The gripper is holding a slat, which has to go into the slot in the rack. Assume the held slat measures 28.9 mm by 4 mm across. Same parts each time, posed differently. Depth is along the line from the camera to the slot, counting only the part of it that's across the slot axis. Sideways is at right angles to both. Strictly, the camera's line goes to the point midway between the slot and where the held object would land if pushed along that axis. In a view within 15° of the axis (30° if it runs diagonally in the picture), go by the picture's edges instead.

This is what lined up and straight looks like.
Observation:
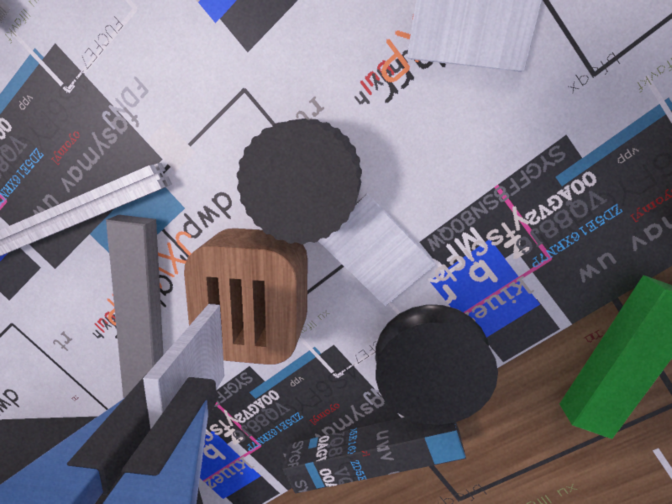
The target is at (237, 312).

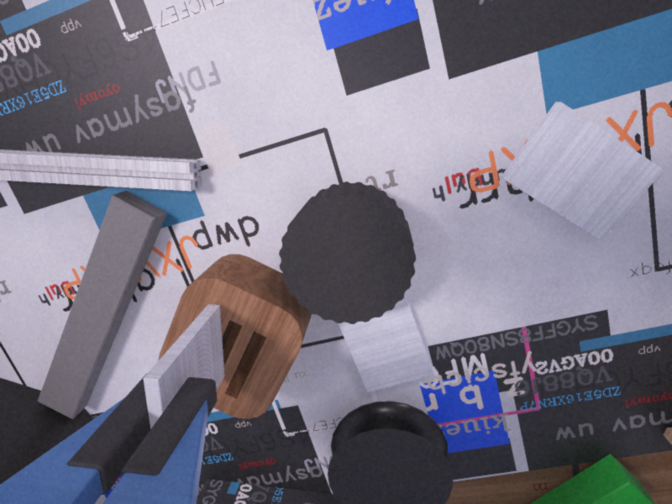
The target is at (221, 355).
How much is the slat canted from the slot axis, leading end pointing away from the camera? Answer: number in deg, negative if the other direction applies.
-1
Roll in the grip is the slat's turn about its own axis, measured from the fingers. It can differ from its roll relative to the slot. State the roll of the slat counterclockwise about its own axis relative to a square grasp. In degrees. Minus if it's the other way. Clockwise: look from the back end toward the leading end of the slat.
0
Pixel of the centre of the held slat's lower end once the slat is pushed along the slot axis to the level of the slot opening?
(217, 339)

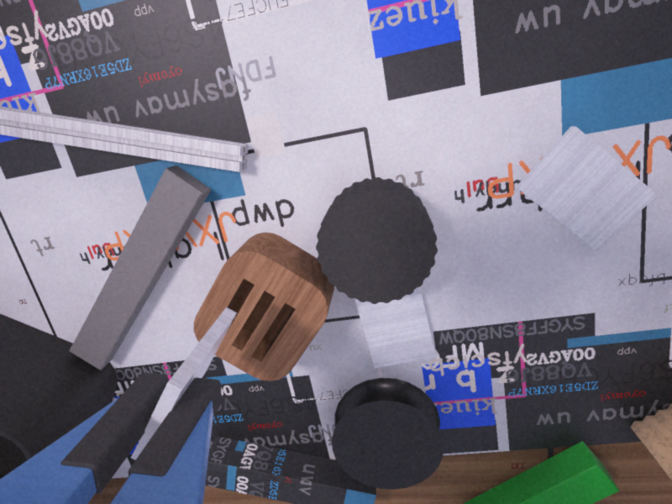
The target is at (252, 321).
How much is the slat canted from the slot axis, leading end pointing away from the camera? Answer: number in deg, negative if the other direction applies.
0
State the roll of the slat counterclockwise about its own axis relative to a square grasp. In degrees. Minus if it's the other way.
-27
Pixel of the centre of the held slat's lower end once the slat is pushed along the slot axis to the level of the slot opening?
(235, 313)

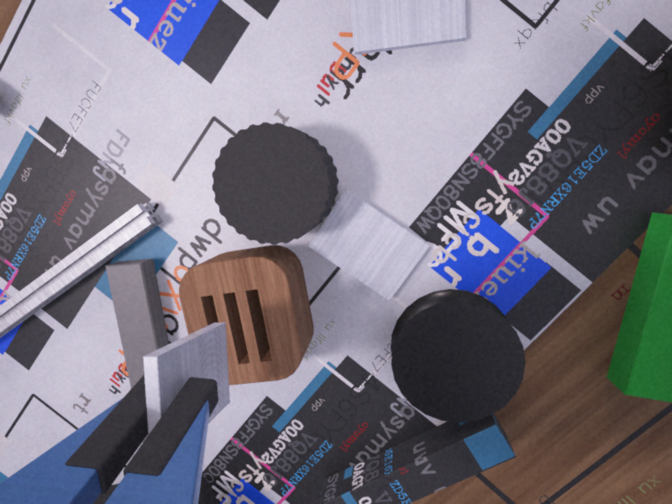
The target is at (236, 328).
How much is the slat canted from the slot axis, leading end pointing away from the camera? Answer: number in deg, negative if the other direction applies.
+5
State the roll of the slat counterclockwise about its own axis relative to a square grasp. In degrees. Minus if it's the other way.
+6
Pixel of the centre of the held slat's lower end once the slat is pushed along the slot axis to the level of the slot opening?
(240, 342)

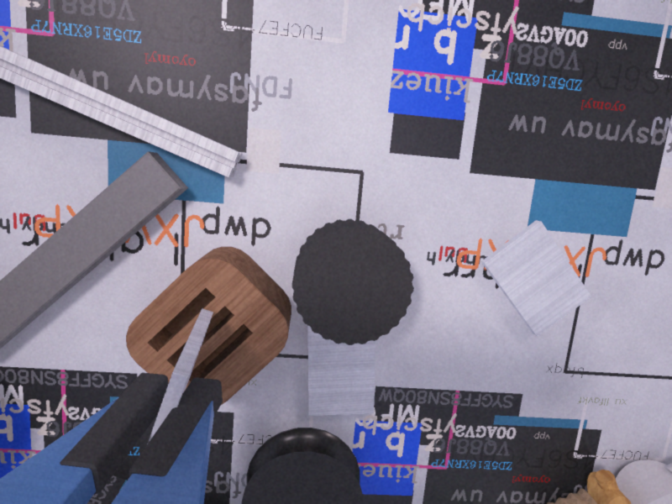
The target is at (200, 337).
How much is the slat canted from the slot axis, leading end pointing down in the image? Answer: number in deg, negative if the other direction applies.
-4
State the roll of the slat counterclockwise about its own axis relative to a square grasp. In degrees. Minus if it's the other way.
-20
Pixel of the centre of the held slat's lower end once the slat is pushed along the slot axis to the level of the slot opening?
(197, 342)

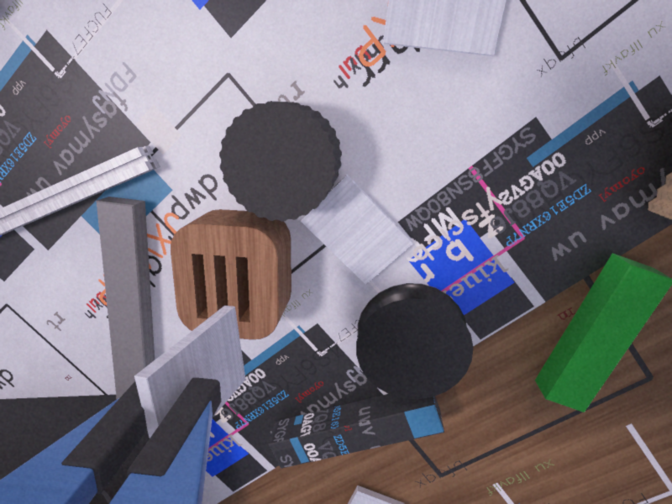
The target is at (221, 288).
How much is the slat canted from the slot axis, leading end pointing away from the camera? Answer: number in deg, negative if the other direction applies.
-7
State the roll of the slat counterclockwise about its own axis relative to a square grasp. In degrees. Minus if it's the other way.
+5
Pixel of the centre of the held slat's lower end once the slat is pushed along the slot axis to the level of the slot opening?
(259, 304)

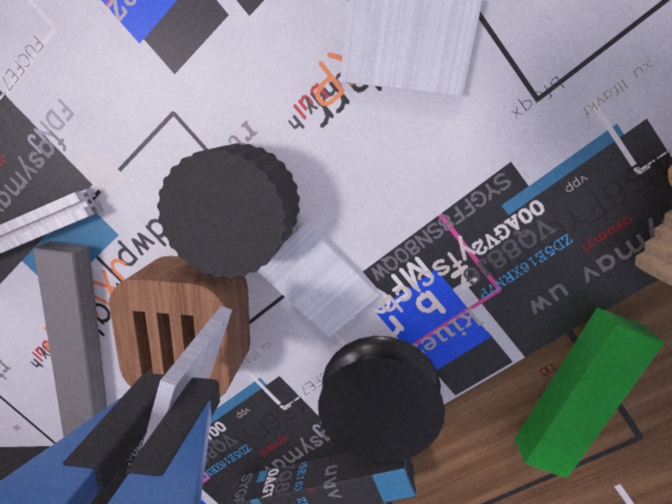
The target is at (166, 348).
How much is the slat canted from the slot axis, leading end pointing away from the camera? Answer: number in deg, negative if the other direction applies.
0
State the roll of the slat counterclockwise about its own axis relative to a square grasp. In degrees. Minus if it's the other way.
-19
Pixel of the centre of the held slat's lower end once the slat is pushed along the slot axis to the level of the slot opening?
(222, 331)

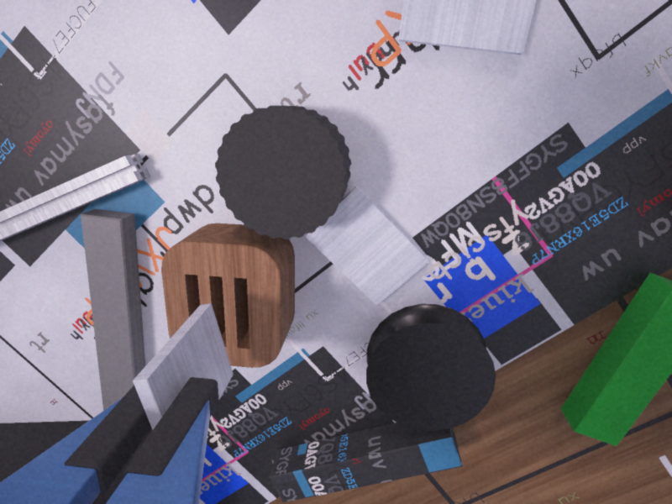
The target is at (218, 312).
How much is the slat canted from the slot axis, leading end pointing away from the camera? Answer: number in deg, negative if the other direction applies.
-1
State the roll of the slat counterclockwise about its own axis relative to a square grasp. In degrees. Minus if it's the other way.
+12
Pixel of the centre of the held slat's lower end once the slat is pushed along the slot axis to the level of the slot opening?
(229, 323)
